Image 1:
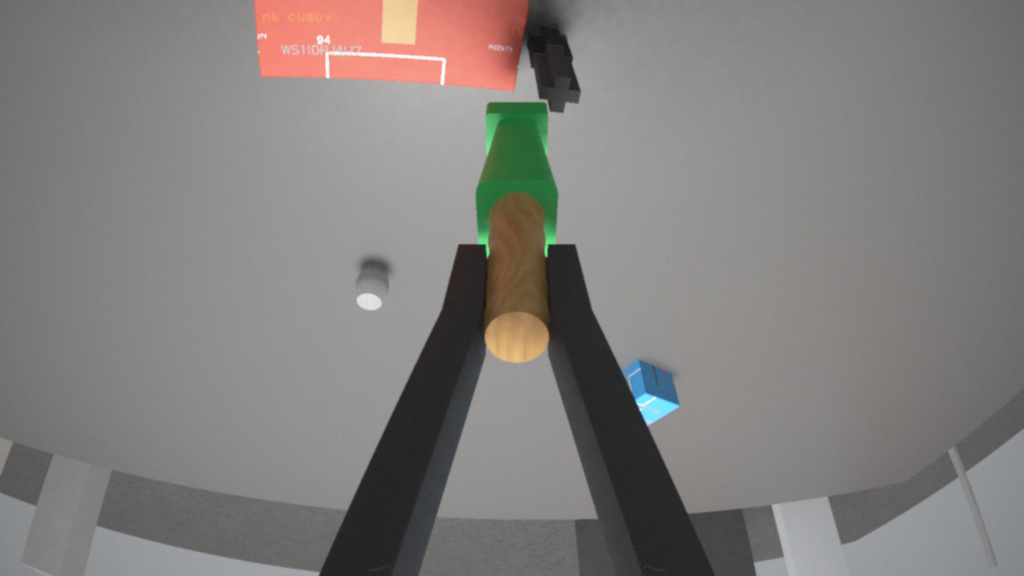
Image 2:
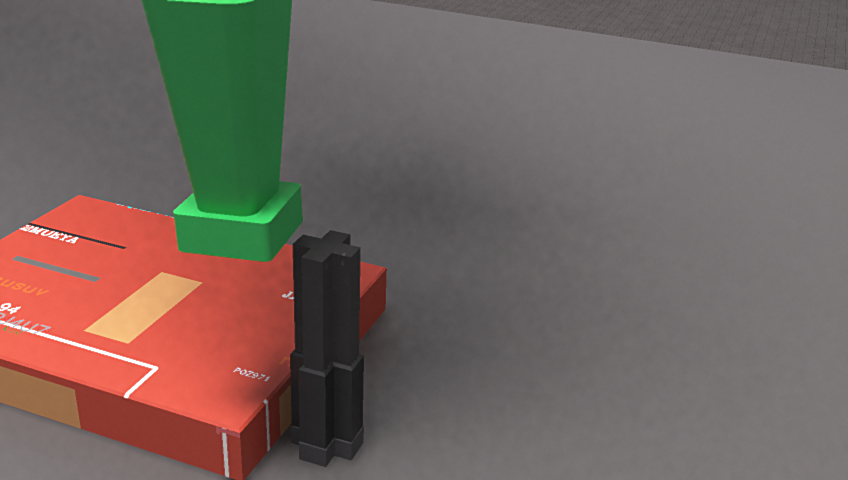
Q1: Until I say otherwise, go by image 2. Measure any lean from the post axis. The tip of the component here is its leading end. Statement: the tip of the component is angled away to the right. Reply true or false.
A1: true
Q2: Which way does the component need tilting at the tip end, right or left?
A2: Left
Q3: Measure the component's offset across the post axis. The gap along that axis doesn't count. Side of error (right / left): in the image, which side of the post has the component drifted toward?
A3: Left
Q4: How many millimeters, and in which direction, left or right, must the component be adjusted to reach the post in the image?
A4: 17.5 mm, right
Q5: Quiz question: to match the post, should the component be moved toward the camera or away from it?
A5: Away from it
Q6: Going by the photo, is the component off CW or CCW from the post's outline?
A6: It's off 8° CCW.
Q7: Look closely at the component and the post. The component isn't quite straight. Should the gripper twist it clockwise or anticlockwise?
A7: clockwise
